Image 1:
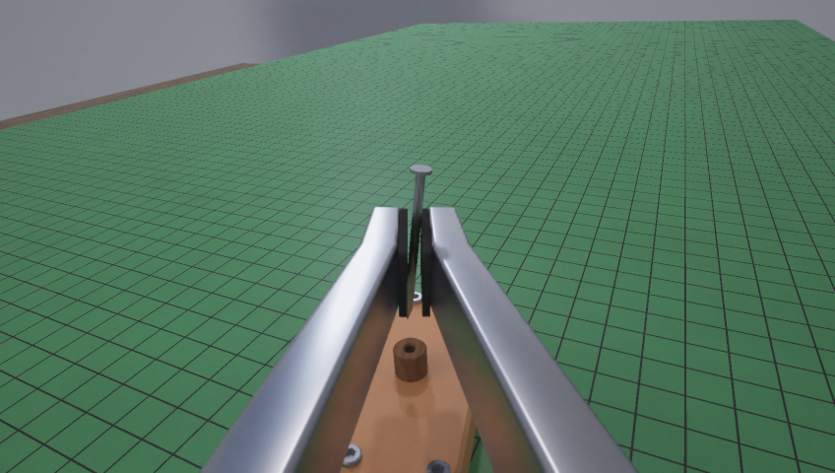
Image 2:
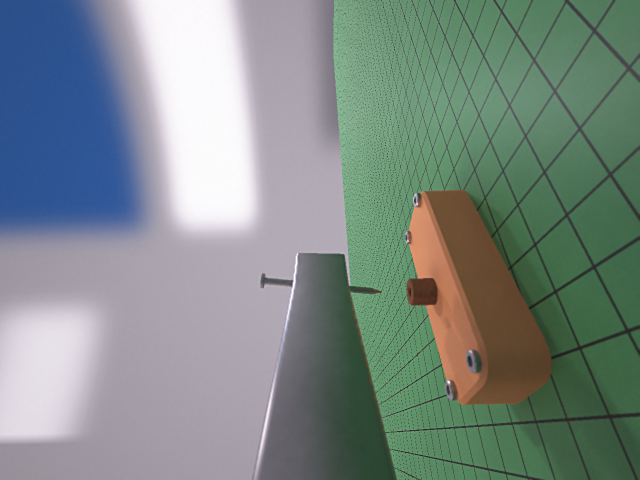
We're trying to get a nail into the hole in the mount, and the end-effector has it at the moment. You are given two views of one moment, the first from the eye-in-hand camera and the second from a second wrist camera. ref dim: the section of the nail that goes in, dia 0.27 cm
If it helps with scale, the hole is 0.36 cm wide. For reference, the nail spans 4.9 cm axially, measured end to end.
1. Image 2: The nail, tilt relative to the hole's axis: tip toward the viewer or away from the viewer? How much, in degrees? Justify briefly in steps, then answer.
If it were straight, the nail would be seen about 80° from end-on
It's seen about 76° from end-on
Its tail end leans 80 - 76 = 4° toward the viewer, so its tip points away from the viewer
Answer: 4° away
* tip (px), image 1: (407, 318)
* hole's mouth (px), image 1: (409, 347)
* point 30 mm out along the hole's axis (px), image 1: (403, 267)
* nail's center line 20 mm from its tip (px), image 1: (412, 262)
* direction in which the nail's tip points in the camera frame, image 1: [-0.08, 0.89, 0.44]
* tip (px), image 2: (381, 292)
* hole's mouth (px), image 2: (409, 292)
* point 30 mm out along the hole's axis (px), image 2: (335, 294)
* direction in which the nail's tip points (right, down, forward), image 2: [0.99, 0.10, 0.03]
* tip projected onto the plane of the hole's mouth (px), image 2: (409, 291)
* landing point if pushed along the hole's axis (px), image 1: (409, 346)
